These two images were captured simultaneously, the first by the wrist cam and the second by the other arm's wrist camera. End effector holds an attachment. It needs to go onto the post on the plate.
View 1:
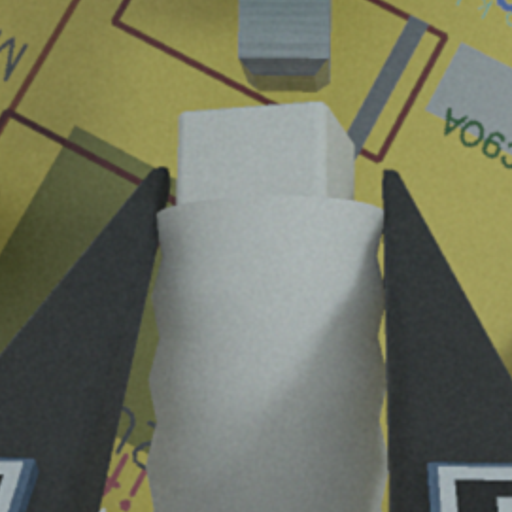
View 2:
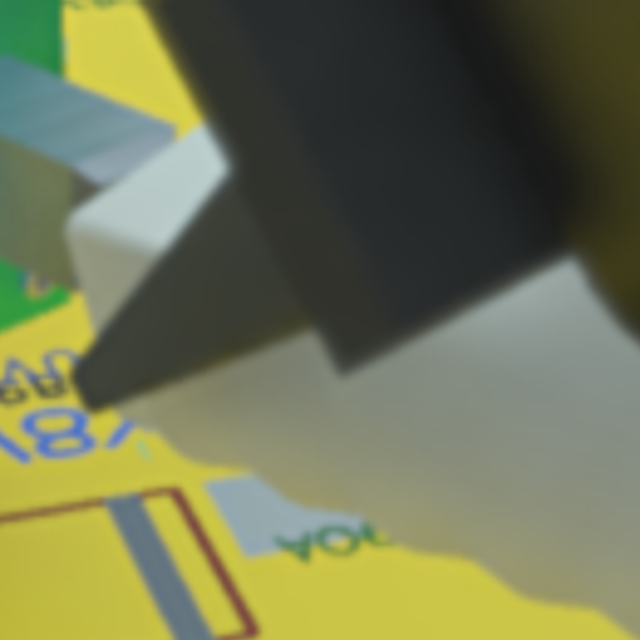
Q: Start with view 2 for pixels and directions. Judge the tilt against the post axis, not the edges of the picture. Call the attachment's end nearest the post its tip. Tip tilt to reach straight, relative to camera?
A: 2° toward the camera.

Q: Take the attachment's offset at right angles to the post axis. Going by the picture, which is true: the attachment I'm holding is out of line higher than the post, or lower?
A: lower

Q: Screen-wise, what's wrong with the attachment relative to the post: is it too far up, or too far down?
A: It's too far down on the screen.

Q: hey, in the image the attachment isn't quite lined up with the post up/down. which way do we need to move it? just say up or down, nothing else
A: up

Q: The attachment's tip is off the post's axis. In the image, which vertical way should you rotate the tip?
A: Up

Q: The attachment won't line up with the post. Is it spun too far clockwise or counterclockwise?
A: It's spun 12° too far counterclockwise.

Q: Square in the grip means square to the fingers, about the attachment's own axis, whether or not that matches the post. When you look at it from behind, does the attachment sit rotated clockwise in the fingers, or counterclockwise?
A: counterclockwise

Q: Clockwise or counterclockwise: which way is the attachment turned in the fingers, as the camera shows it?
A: counterclockwise

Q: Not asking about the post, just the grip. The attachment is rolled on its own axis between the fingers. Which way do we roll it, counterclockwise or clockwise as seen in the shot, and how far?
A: Clockwise, 12°

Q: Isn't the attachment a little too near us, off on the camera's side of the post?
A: Yes

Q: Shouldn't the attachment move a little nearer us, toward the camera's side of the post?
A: No
